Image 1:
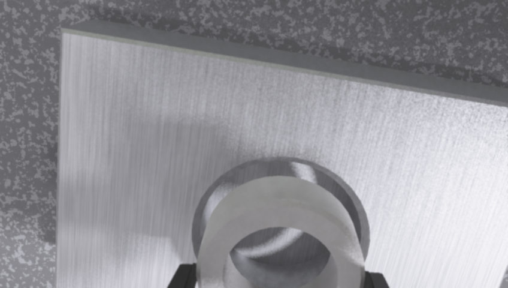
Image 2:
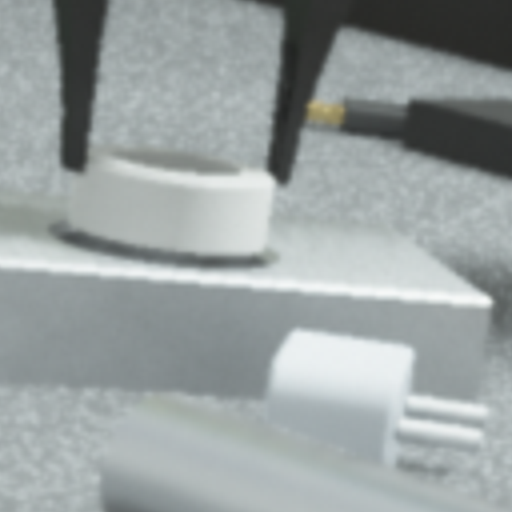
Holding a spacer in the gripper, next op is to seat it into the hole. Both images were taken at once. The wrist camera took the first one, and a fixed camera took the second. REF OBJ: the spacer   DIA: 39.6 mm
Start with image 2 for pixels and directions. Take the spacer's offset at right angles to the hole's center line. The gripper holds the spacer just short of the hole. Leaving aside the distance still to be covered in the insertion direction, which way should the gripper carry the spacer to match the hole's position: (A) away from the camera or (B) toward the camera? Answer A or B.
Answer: A
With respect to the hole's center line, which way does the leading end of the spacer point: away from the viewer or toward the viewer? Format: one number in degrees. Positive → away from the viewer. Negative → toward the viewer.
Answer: -1
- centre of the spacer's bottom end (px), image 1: [279, 246]
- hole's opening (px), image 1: [279, 239]
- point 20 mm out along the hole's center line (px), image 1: [278, 285]
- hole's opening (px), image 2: [164, 243]
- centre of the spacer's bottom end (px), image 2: [166, 233]
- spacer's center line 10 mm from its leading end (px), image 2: [173, 184]
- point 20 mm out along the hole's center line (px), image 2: [176, 145]
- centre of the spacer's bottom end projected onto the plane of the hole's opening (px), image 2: [165, 243]
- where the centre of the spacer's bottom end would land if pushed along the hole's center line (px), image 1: [279, 241]
